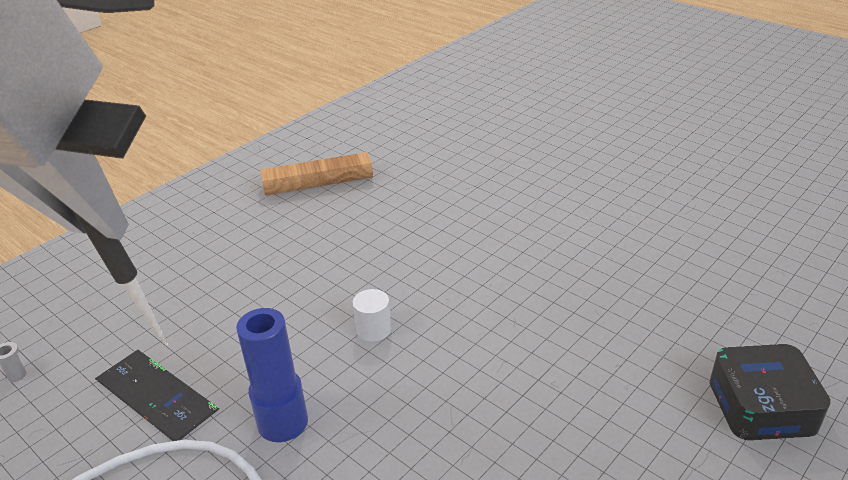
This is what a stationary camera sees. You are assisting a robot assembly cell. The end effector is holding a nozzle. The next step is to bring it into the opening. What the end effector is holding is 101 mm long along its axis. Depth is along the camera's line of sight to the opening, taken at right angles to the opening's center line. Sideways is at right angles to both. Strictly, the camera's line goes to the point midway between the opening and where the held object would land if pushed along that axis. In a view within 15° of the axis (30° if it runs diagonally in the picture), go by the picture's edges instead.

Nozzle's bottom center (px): (166, 344)
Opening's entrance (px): (260, 323)
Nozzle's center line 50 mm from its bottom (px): (121, 267)
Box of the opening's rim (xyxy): [246, 313, 274, 333]
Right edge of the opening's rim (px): (274, 319)
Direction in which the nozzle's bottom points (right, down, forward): [0.16, 0.74, 0.65]
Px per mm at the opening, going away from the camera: 1.4
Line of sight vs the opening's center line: 48.8°
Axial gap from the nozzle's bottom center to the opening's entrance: 2 mm
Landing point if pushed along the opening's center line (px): (167, 348)
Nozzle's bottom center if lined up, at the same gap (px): (259, 319)

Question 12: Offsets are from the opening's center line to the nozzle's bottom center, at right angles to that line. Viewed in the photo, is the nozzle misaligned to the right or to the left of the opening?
Left

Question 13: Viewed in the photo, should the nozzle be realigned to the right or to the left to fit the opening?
Right

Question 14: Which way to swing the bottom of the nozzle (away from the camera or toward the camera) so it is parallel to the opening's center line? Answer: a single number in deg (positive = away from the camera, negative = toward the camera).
-1.3

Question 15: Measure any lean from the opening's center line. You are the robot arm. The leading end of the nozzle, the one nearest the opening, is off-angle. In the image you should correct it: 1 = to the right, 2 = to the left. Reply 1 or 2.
2

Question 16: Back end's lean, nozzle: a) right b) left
b
